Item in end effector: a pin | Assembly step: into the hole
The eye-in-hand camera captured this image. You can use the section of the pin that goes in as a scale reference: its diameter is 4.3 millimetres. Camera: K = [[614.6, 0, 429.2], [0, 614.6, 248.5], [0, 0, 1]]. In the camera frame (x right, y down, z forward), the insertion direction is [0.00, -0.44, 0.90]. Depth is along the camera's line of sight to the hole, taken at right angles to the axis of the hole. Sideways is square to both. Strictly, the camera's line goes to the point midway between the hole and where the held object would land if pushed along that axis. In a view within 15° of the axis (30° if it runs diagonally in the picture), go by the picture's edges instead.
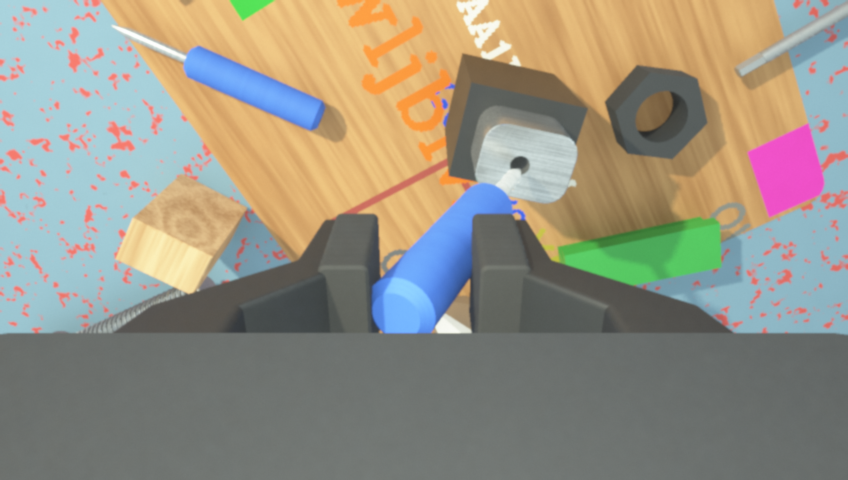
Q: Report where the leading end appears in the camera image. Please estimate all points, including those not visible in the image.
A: (519, 169)

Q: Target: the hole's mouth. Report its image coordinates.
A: (519, 165)

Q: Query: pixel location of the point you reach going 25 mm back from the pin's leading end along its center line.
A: (494, 199)

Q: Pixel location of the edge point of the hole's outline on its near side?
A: (516, 156)

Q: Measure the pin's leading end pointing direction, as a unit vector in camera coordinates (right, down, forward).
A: [0.37, -0.41, 0.83]

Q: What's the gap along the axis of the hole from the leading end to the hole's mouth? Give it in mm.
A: 3.3 mm

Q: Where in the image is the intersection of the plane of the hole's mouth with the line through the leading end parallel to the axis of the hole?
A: (518, 165)

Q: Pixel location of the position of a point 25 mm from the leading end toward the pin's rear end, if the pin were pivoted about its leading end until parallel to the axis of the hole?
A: (532, 201)

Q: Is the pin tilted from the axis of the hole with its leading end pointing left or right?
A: right

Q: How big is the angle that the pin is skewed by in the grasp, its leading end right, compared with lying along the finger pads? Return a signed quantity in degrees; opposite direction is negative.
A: +22

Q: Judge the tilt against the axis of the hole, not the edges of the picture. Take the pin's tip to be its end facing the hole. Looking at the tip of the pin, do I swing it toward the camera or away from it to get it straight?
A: Toward

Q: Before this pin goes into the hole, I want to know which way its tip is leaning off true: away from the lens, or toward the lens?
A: Away from the lens
